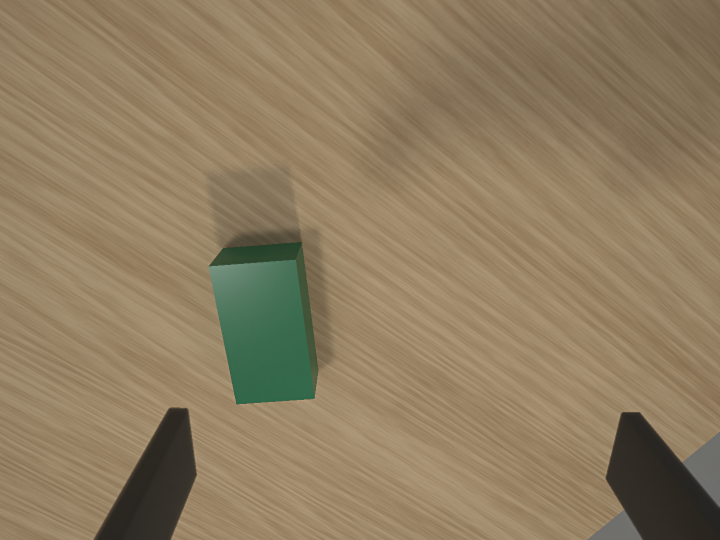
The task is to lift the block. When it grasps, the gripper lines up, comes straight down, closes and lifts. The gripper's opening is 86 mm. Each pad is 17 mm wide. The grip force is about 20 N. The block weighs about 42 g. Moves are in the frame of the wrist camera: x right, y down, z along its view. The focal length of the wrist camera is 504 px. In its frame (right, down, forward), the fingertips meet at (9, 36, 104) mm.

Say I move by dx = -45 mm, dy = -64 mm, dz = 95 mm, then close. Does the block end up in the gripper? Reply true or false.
false

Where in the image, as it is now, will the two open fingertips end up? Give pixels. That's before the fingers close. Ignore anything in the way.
(158, 196) and (376, 199)

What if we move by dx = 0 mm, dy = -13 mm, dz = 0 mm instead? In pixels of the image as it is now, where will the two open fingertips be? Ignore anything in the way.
(194, 374) and (610, 378)

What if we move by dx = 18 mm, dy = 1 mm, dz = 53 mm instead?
(307, 386) and (583, 389)
